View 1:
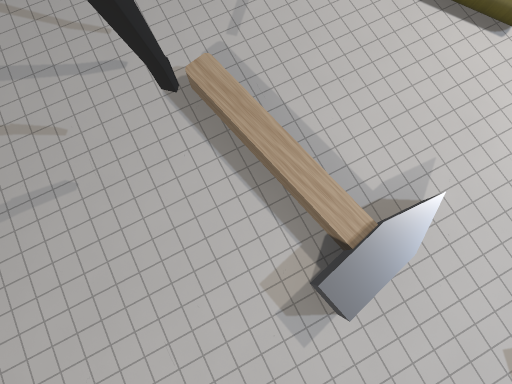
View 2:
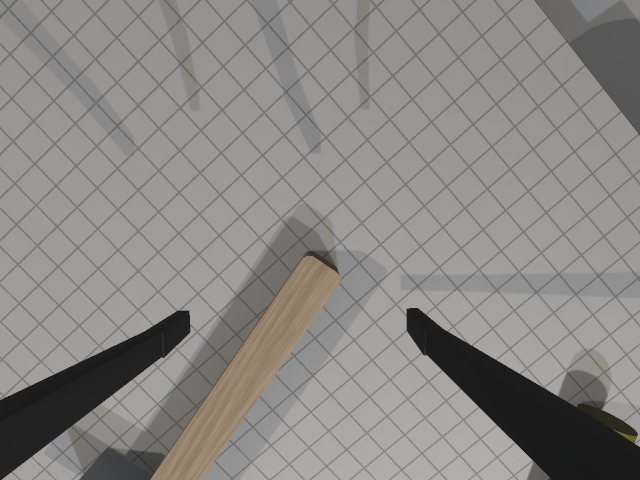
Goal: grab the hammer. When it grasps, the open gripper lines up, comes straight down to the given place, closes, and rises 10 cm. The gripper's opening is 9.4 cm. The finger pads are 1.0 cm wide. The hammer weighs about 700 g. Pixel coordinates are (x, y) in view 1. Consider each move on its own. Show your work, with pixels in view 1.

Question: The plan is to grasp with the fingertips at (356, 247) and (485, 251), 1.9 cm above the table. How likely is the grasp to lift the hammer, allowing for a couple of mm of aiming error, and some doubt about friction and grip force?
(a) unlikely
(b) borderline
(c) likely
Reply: Way in: a finger hits the hammer at (361, 253).
Answer: a

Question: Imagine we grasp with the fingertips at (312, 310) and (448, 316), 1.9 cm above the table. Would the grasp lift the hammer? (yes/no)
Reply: Way in: clear.
The fingers overlap it by 1.1 cm from their tips.
They meet a corner or a slope.
That's too steep for friction to hold.
Answer: no
